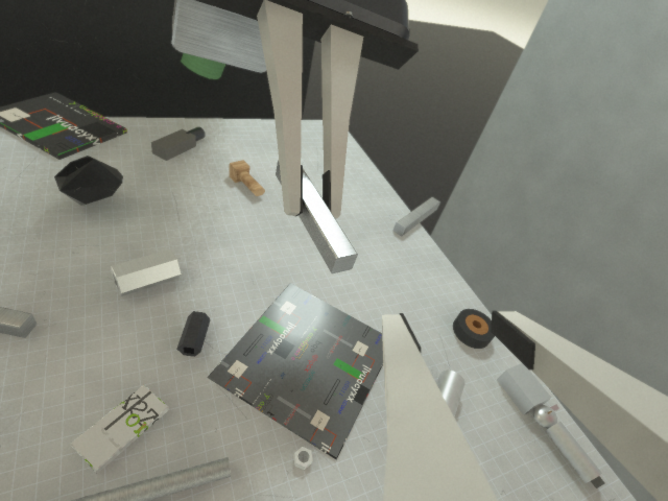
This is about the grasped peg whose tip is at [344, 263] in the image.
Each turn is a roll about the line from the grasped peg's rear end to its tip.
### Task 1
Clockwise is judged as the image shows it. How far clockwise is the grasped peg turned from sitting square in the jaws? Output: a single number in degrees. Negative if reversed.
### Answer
-10
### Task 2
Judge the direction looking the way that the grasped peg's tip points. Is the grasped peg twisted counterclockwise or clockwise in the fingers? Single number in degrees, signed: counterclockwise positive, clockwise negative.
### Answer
-10
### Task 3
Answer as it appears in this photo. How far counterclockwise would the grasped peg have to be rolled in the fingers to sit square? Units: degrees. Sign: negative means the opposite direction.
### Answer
-10
